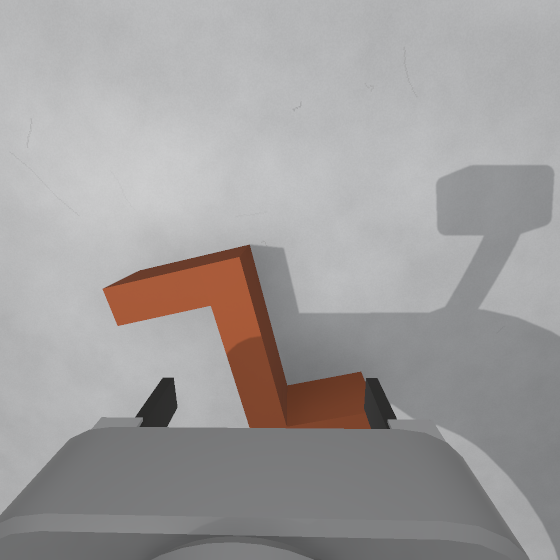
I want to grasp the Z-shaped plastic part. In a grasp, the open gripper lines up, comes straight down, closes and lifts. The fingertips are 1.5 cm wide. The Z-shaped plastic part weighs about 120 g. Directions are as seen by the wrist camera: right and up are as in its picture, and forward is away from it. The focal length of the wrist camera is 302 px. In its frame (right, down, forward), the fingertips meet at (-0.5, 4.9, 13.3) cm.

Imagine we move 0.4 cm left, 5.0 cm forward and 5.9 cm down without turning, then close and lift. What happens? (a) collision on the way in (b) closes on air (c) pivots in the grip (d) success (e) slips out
b
